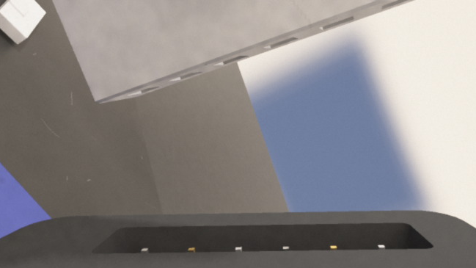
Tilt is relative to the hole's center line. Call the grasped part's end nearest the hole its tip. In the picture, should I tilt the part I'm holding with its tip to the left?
Yes
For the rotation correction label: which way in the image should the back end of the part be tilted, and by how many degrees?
Right, 15°
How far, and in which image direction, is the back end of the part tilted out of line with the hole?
15° to the left
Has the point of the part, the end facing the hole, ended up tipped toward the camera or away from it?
Away from it
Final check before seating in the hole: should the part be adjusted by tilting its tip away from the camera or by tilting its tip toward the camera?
It should be adjusted by tilting its tip 2° toward the camera.
